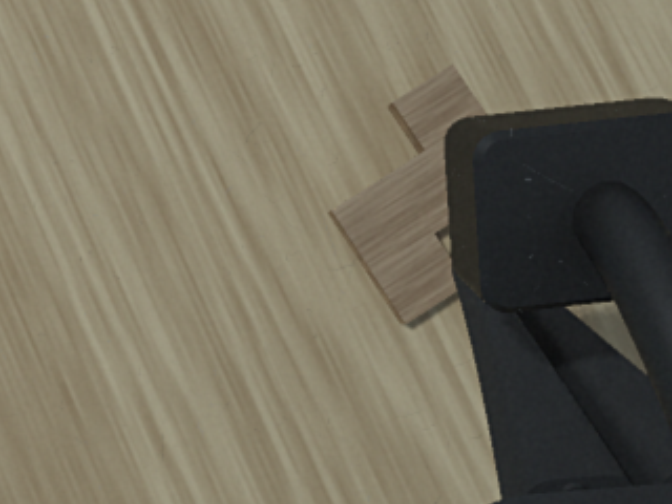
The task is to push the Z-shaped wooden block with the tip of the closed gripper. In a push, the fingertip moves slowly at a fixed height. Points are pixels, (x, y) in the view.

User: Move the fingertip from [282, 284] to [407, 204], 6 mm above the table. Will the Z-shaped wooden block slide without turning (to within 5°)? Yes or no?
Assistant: Yes
